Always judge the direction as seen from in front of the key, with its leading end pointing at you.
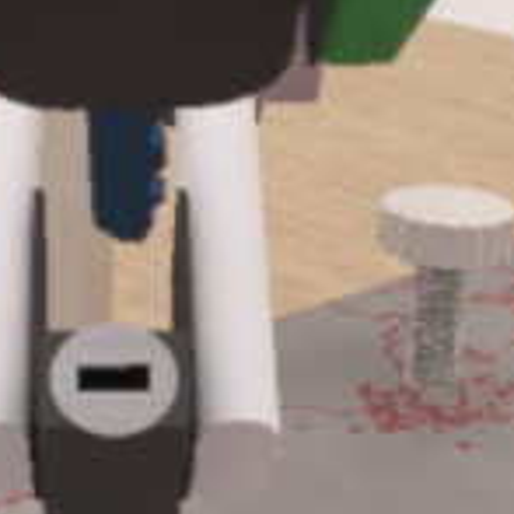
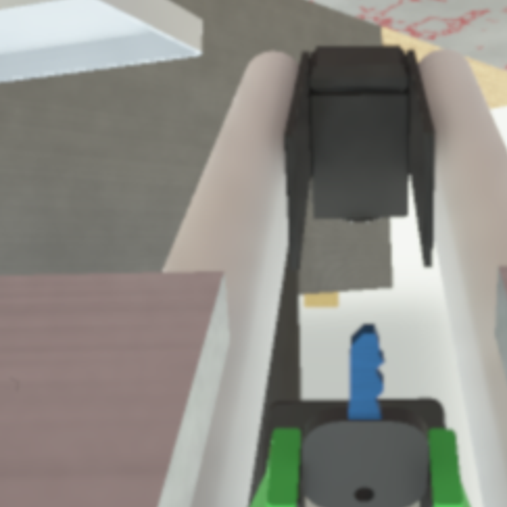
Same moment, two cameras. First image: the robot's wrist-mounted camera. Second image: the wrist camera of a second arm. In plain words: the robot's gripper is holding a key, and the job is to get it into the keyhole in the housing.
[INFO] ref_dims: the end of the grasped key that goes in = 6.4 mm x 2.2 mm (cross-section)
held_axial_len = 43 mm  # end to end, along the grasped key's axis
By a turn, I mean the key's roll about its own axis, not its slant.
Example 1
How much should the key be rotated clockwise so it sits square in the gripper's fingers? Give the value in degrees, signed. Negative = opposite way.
0
